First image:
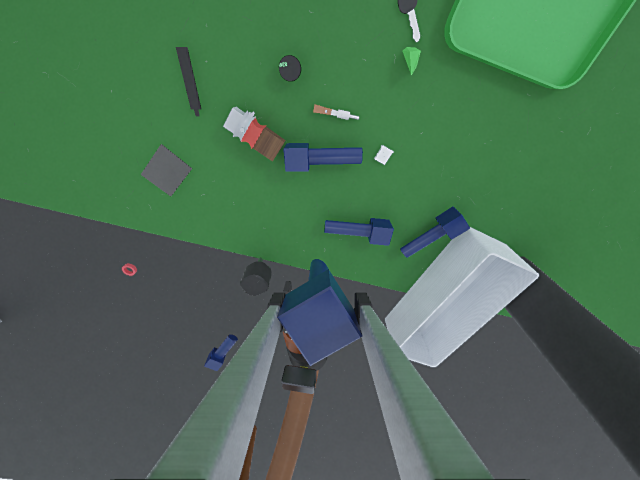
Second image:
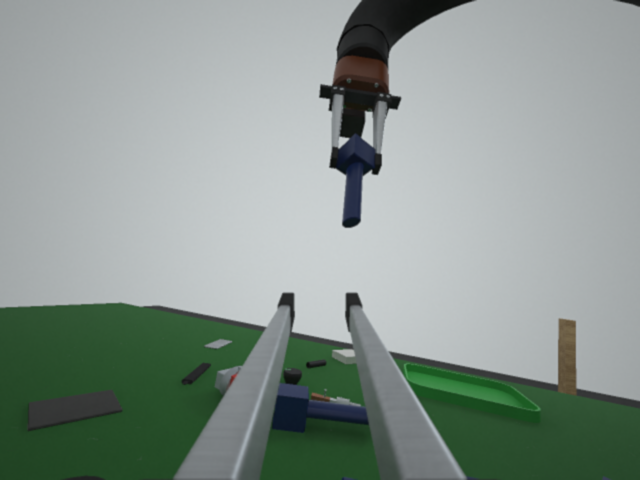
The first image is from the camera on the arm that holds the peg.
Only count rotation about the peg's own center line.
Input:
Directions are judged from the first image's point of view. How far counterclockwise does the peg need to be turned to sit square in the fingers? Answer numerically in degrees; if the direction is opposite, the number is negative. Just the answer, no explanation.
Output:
-31.6
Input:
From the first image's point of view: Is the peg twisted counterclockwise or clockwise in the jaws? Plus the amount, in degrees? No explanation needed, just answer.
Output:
counterclockwise, 31.6°
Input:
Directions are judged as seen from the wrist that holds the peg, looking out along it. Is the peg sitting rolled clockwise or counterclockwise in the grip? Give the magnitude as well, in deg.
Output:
counterclockwise, 31.6°
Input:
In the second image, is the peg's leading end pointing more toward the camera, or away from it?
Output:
toward
